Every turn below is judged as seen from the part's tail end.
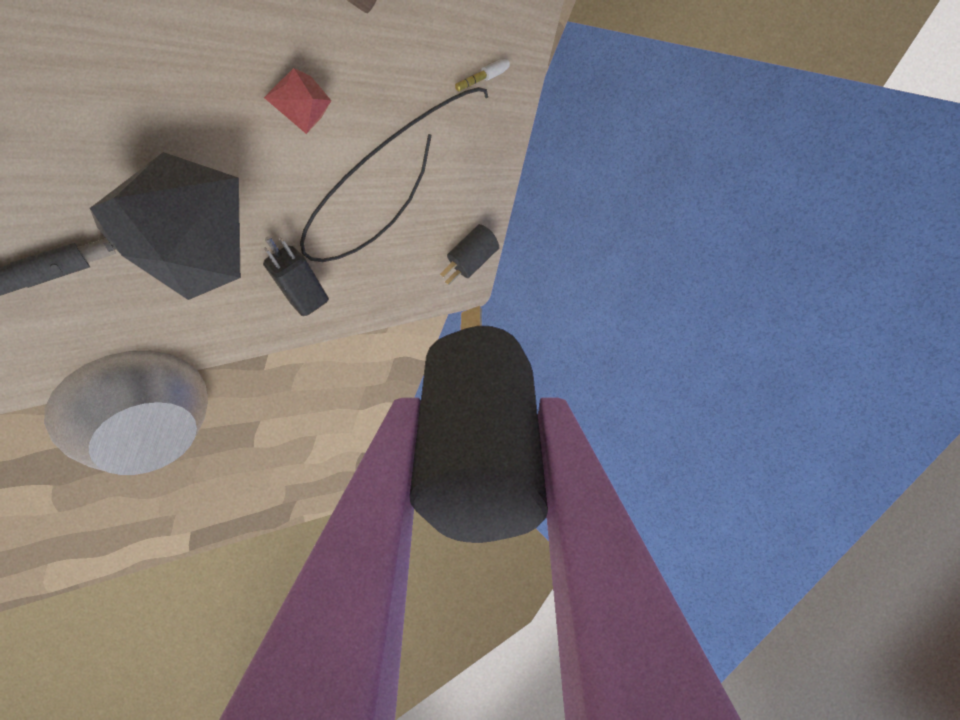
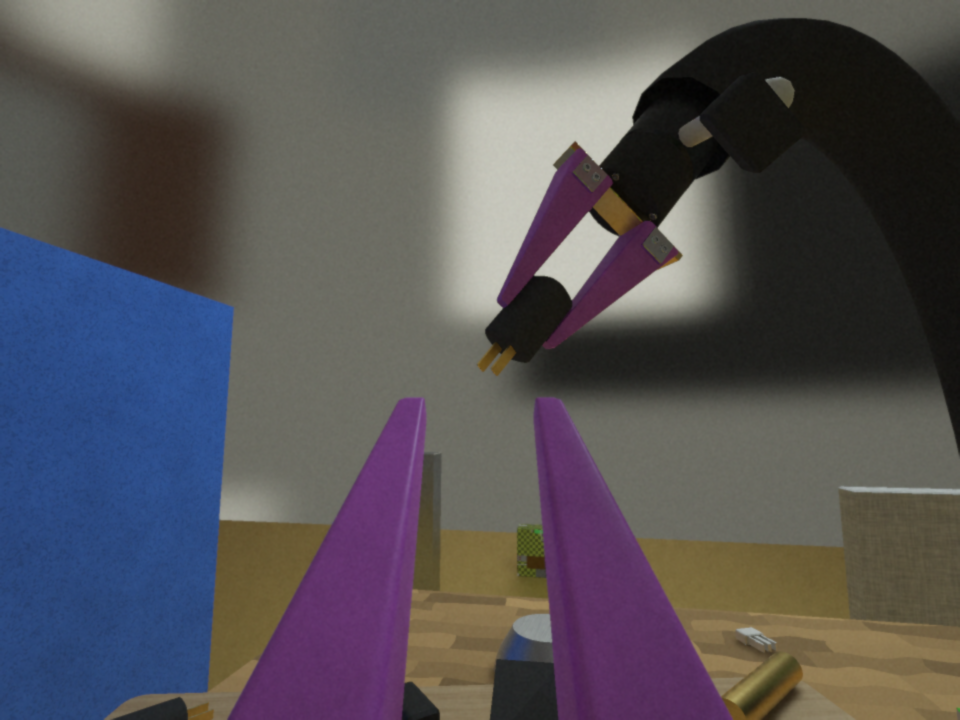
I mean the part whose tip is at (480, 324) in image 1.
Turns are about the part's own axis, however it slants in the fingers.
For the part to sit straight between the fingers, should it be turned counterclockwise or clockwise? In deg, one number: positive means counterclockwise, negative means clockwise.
-25
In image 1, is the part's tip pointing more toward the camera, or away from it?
away
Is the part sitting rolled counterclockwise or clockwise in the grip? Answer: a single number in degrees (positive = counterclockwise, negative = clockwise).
25
